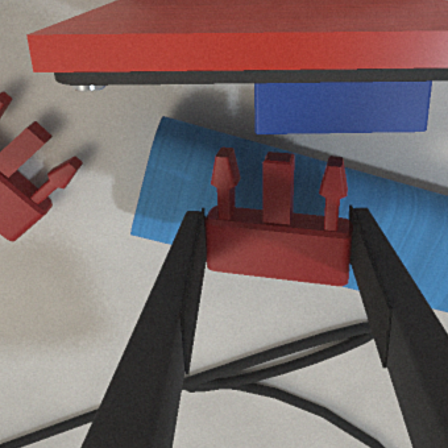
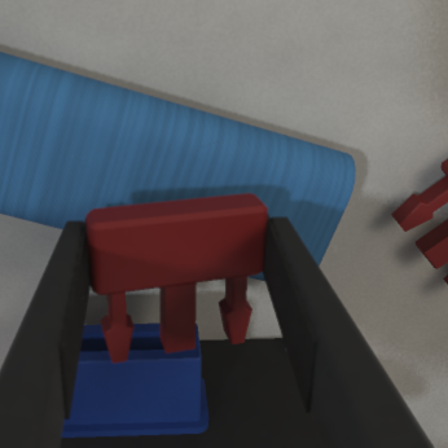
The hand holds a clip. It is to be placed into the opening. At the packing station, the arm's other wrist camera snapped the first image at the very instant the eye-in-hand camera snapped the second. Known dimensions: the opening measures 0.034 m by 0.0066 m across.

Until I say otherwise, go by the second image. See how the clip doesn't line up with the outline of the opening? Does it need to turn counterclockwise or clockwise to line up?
clockwise
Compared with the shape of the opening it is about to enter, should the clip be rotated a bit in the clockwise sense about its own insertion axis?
Yes
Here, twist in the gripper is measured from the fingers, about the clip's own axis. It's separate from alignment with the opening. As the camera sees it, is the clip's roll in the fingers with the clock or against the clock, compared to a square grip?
against the clock
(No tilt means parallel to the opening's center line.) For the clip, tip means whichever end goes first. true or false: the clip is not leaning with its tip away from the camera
true
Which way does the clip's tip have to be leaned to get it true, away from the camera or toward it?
Away
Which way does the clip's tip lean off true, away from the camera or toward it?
Toward
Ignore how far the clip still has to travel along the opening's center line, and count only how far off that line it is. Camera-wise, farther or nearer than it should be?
Nearer
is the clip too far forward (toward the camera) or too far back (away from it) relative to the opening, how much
too far forward, 8.3 mm
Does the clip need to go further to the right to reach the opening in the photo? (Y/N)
N
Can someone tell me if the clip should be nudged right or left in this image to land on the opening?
It should be nudged left.
